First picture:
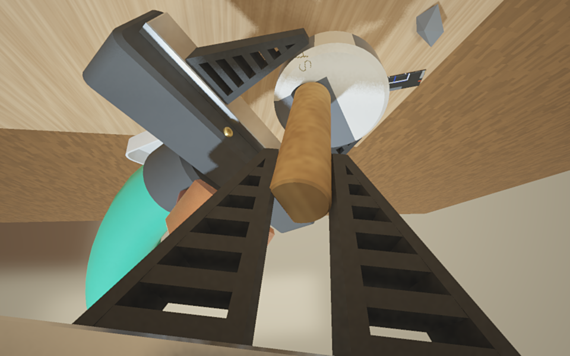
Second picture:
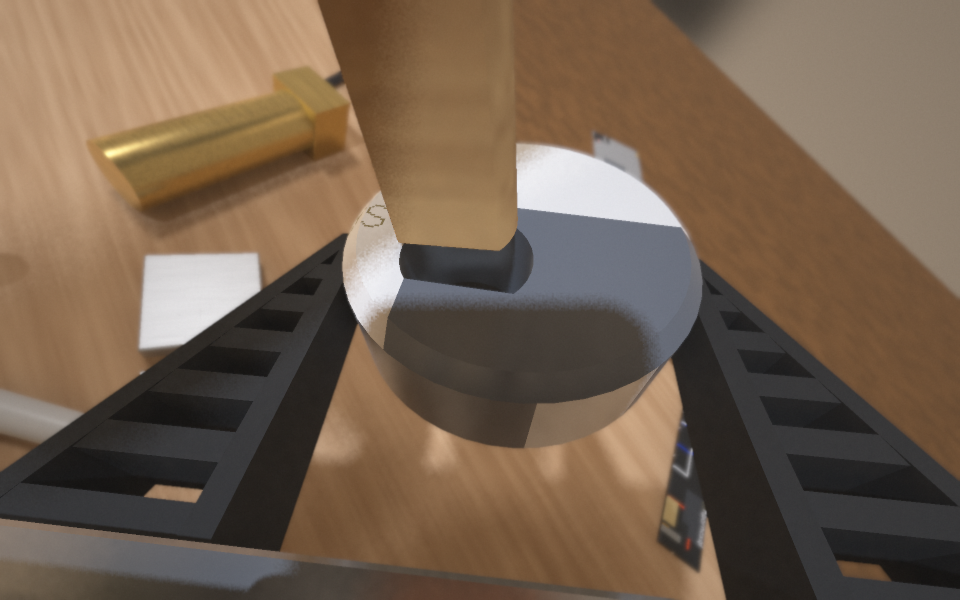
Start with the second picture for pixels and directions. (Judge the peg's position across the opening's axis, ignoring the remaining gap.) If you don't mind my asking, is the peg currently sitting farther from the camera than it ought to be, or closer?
farther
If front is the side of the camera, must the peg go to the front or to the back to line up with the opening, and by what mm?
To the front, 2.5 mm.
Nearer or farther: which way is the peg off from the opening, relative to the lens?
Farther
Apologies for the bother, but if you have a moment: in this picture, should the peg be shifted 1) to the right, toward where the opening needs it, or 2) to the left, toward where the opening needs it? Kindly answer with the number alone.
1
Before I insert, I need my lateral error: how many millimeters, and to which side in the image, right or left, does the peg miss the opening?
1.1 mm, left
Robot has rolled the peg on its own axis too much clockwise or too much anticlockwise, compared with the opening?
clockwise
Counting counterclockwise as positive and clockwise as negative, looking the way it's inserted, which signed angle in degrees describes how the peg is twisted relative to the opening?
-2°
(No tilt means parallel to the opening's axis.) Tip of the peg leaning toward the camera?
Yes
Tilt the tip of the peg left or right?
Left
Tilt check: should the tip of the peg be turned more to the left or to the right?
left
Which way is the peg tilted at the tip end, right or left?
Right
